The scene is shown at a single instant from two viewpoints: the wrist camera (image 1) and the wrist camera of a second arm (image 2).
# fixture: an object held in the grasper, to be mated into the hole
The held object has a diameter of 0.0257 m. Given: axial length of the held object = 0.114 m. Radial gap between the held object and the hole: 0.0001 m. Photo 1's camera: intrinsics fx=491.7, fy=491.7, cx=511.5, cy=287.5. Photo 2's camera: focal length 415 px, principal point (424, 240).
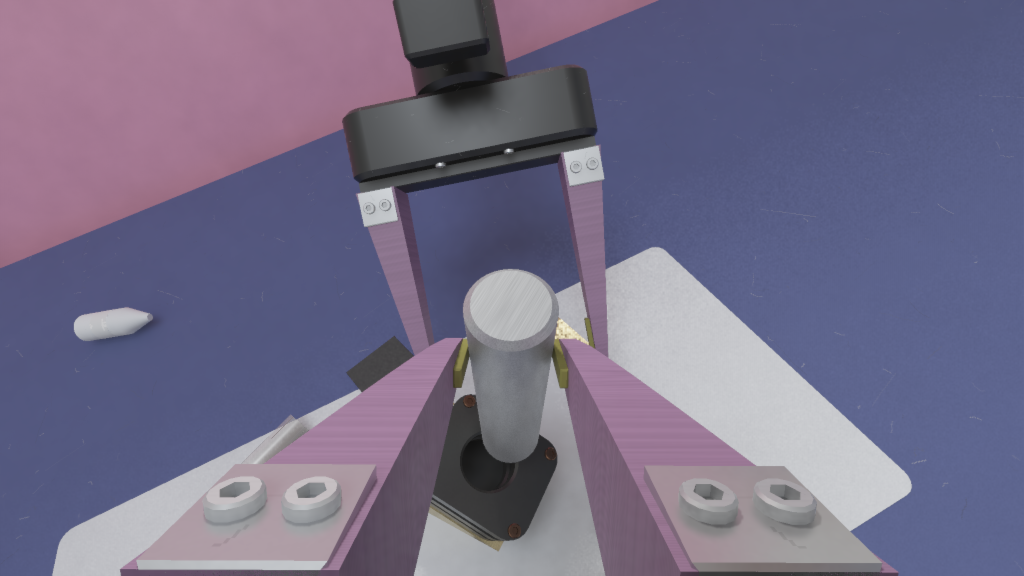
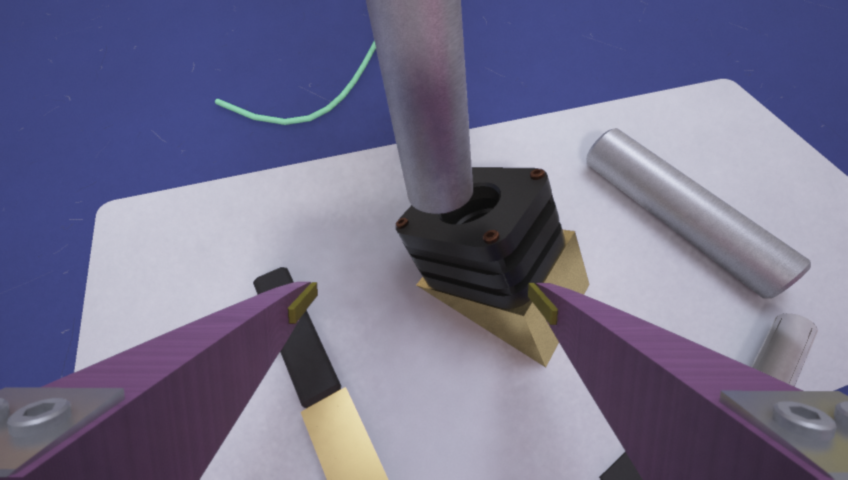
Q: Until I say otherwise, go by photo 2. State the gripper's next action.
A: Swing the object's rear end 13° to the left and 11° away from the viewer, pivoting on its tip. Move the object 9 mm to the right and 7 mm away from the viewer. Then push it straight in.
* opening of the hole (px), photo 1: (489, 460)
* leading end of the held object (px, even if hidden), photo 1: (510, 435)
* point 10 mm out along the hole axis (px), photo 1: (495, 457)
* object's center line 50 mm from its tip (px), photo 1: (510, 394)
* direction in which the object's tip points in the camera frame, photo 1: [0.00, 0.55, 0.83]
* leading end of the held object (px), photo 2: (440, 194)
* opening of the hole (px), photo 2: (468, 202)
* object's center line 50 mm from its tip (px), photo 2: (423, 70)
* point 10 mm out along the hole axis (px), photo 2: (460, 183)
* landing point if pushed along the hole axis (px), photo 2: (452, 219)
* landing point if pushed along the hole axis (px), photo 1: (502, 440)

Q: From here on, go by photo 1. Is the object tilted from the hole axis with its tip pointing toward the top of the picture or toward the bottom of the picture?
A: down

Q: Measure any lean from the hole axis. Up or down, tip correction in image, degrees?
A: Up 6°

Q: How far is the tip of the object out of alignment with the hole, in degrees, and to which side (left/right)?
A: 16 degrees, right

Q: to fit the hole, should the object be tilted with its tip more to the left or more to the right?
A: left
